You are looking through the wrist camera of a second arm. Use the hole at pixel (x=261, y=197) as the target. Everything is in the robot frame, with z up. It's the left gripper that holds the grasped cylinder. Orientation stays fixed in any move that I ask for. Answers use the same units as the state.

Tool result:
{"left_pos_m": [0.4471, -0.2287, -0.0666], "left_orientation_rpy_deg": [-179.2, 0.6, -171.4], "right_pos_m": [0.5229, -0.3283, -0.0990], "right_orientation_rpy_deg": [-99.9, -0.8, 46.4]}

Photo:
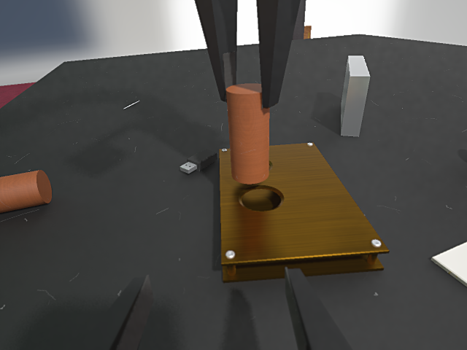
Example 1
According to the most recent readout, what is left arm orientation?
[-179.2, 0.6, -171.4]
